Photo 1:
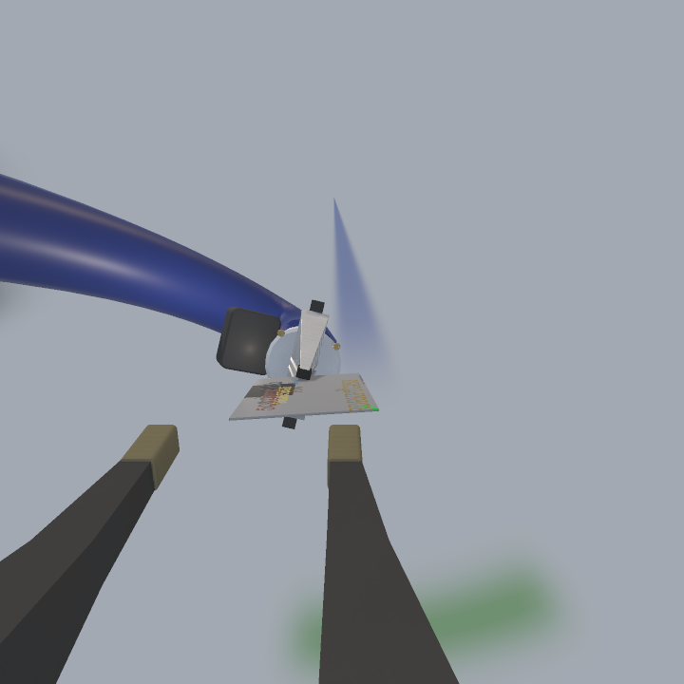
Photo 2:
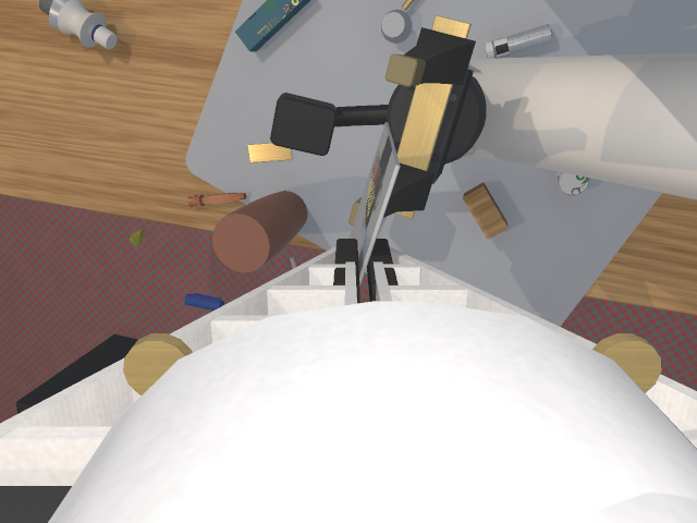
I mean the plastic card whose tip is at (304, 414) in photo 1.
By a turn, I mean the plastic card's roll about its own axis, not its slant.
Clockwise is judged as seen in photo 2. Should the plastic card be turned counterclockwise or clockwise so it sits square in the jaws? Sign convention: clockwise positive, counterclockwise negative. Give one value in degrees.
-17

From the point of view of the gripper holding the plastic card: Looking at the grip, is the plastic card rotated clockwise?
Yes

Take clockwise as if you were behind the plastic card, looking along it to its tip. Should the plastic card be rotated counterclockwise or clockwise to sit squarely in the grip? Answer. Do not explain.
Counterclockwise

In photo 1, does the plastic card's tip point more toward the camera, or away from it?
Toward
